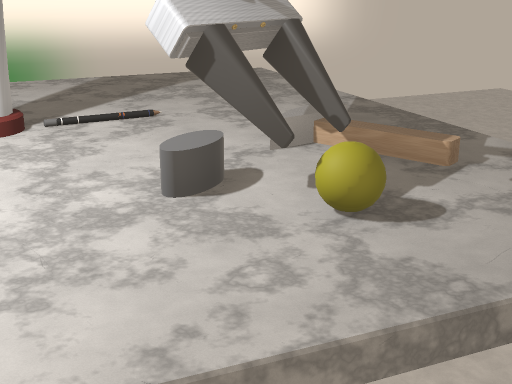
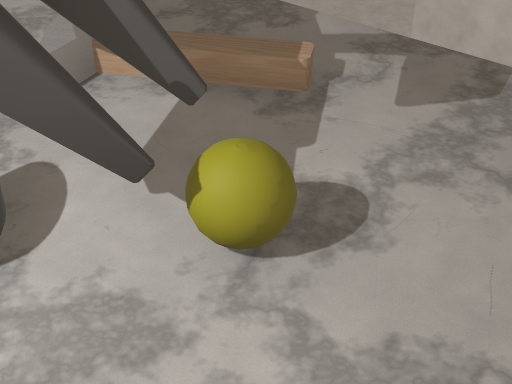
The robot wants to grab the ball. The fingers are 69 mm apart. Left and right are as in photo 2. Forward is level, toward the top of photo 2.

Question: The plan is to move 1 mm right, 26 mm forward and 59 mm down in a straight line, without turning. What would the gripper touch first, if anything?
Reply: The table
